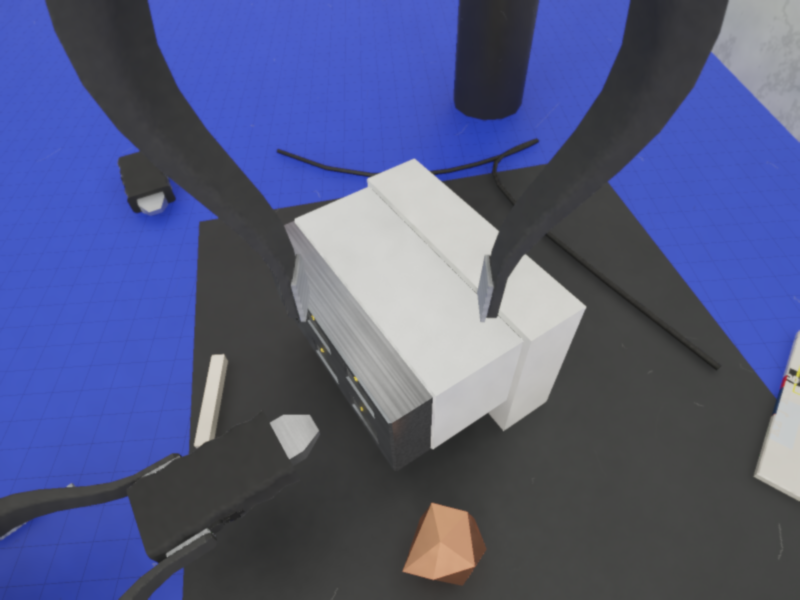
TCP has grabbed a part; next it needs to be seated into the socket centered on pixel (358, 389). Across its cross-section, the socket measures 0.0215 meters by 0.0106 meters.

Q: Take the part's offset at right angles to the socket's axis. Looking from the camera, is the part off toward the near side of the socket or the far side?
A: Far side

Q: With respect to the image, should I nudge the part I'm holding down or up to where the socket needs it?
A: up
